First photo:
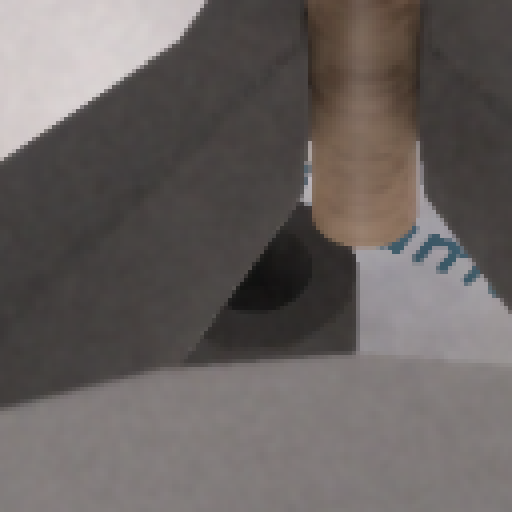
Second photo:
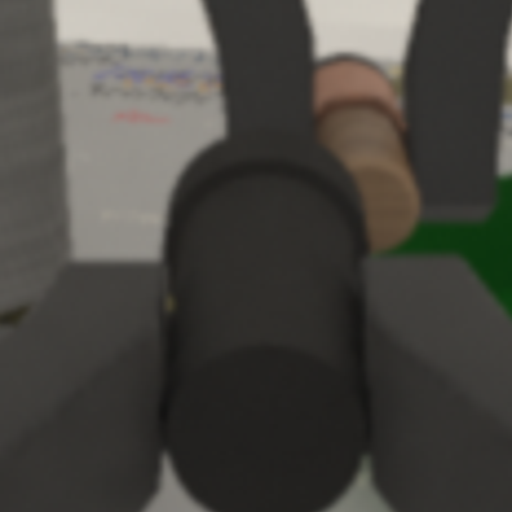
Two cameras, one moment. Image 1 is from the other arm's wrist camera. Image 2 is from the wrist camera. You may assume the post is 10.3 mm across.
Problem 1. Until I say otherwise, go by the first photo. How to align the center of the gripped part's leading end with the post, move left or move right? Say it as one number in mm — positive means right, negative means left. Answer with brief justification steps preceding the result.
Leading end at (256, 268), post at (364, 217)
Gap along the axis ≈ 6.6 mm
Pushed straight on, it lands at (254, 217)
Its miss has a component of 110.2 px left
Scale that way ≈ 10.24 px/mm
Offset = 110.2 / 10.24 = 10.8 mm
So: 10.8

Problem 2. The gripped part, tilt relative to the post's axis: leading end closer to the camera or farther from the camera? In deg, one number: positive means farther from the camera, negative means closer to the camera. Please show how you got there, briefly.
Leading end at (256, 268)
10 mm back along its center line: (259, 335)
If it were straight, that would be at (260, 342)
The difference has a component of 6.6 px farther from the camera
At about 7.3 px/mm, that's 6.6 / 7.3 = 0.9 mm
Its tail end leans asin(0.9 / 10) = 5° that way, so its leading end points closer to the camera
So: -5

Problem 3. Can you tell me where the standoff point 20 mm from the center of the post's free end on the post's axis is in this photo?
(365, 366)

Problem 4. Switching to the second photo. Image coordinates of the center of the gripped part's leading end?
(266, 222)

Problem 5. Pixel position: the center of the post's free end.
(369, 206)

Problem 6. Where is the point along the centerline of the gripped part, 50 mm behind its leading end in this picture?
(266, 430)

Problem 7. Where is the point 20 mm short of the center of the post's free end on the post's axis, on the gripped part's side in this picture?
(381, 255)

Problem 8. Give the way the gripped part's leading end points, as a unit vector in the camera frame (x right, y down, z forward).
[0.02, -0.24, 0.97]

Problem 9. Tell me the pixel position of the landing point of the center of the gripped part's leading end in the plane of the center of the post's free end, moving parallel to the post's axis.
(265, 207)
